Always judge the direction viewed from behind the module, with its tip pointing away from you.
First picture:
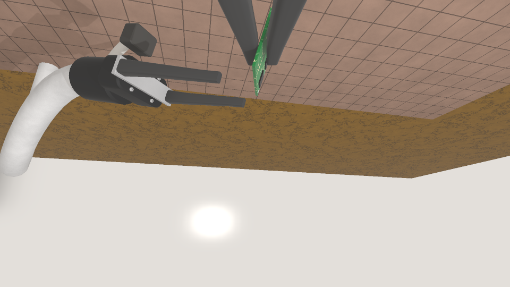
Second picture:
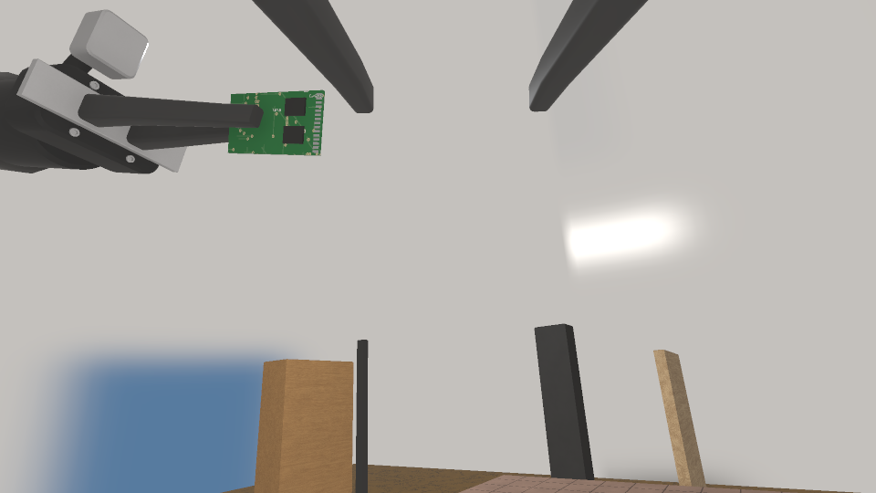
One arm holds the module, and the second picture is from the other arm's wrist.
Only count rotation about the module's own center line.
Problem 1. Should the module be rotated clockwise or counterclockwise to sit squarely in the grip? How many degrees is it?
Counterclockwise, 18°
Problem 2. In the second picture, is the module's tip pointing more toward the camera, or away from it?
Toward
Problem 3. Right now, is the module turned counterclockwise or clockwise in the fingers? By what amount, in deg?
Clockwise, 18°
